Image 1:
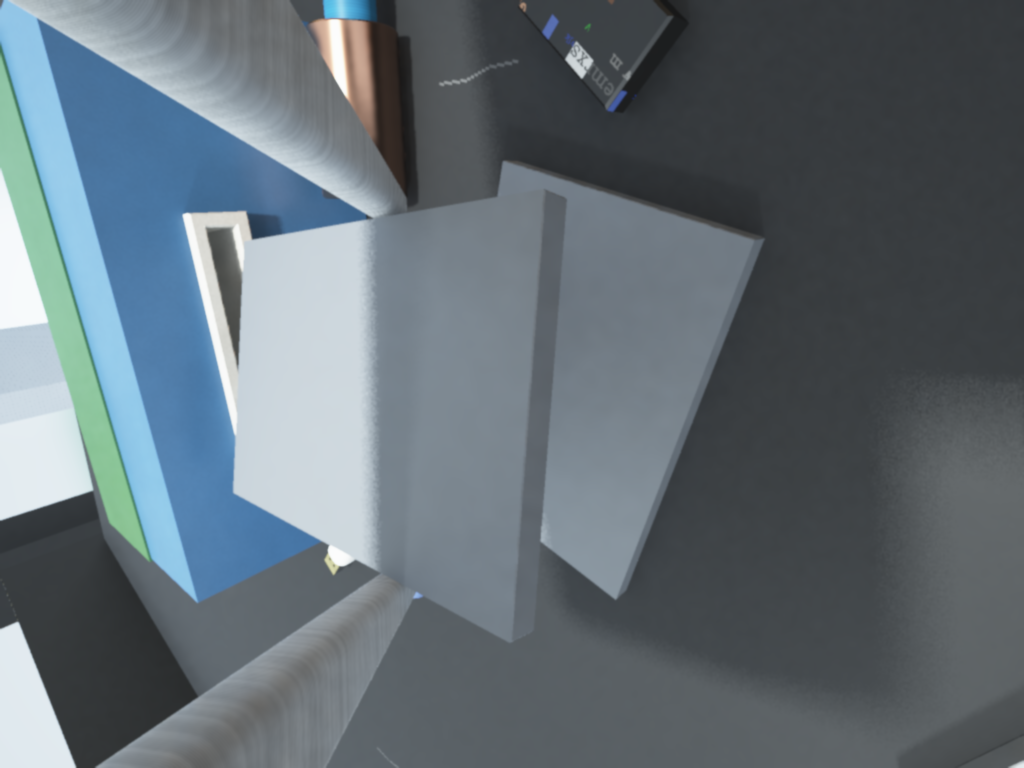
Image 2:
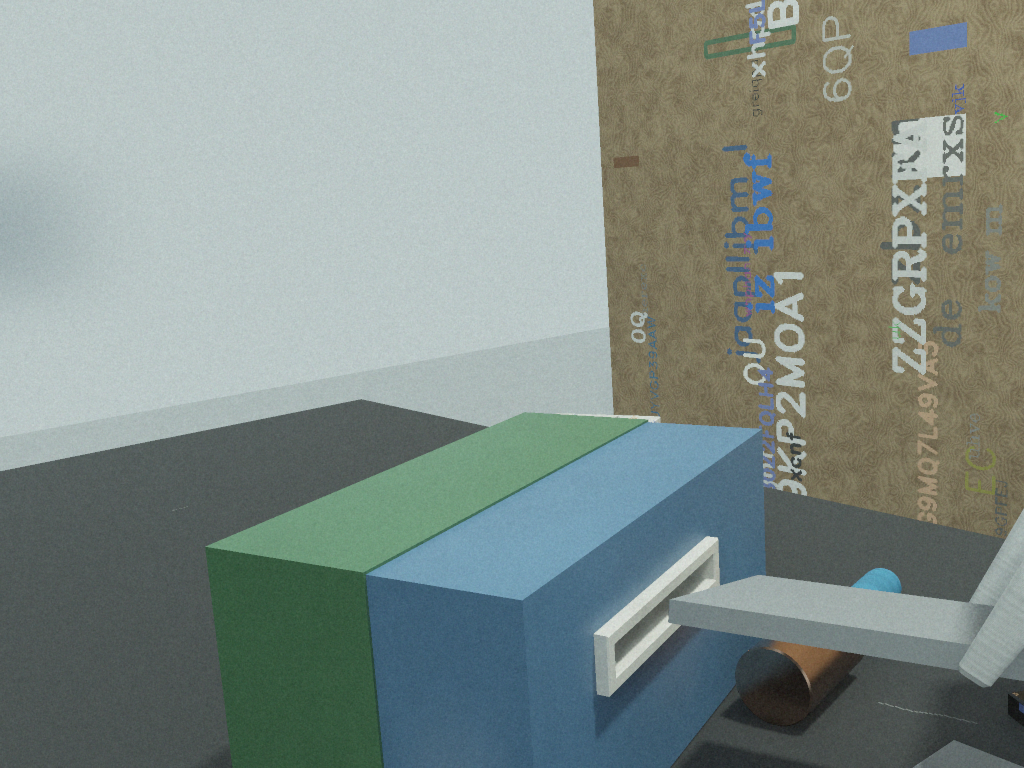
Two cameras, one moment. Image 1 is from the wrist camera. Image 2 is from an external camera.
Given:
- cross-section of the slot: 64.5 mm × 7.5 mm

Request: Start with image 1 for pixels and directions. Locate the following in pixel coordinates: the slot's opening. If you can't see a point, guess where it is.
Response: (248, 348)
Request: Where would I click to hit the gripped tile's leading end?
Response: (248, 368)
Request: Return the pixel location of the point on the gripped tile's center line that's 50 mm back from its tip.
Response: (361, 389)
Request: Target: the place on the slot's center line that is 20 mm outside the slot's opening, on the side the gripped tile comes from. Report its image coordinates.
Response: (283, 352)
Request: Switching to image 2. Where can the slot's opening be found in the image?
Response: (670, 609)
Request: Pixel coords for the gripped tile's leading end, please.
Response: (717, 596)
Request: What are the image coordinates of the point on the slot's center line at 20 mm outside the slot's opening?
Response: (746, 620)
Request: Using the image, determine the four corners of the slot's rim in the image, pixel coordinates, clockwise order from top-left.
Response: (615, 645), (714, 554), (715, 579), (616, 675)
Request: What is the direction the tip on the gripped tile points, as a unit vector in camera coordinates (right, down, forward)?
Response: [-0.86, -0.04, 0.51]
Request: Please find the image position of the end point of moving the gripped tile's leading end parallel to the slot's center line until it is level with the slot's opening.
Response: (664, 588)
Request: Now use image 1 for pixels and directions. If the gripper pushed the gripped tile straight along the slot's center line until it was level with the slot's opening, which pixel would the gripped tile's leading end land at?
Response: (226, 364)
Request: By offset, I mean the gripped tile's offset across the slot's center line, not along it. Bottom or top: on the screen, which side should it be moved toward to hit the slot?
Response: top
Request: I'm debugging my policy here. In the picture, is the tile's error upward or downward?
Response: Downward
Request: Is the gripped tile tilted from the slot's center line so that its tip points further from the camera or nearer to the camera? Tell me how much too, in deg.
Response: 0.0°
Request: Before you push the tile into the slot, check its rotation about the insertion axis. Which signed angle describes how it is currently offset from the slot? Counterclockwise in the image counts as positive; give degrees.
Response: -14.7°
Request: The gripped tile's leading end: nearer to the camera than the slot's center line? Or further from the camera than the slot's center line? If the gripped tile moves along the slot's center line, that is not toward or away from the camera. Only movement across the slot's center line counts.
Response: Nearer
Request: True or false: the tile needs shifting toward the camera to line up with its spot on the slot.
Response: False
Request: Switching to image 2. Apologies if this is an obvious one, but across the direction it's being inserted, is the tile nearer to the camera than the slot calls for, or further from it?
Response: nearer
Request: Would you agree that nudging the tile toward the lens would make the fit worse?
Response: Yes
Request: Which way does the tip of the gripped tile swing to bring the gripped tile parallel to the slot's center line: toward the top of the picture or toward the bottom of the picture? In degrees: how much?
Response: 0.0°
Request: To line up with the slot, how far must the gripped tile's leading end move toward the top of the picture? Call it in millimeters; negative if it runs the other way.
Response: -4.8
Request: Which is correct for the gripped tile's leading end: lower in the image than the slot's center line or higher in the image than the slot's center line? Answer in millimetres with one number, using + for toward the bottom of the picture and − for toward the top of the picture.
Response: -4.8
